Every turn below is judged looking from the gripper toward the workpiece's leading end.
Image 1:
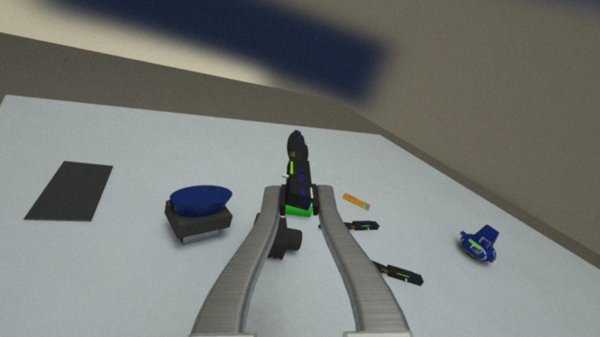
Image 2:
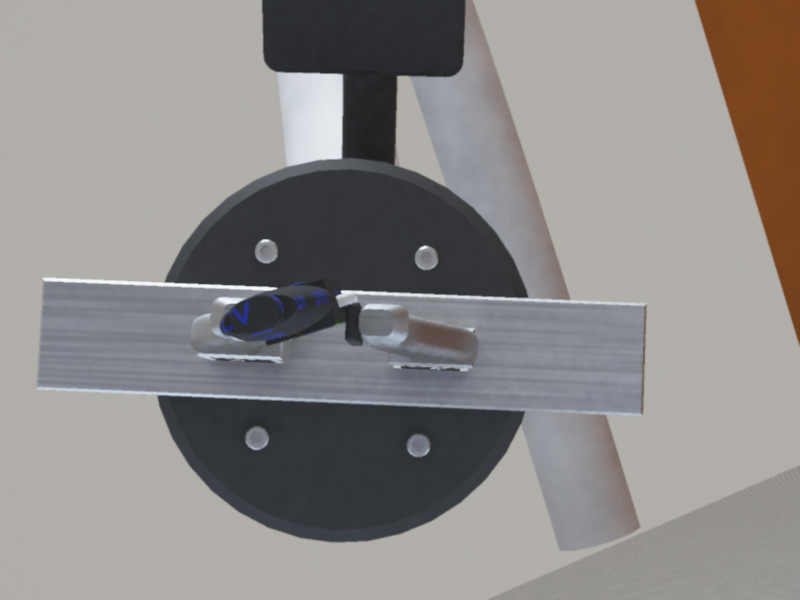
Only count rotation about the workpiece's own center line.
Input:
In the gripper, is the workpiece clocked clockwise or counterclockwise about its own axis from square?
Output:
clockwise

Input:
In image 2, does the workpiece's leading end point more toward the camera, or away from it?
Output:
toward
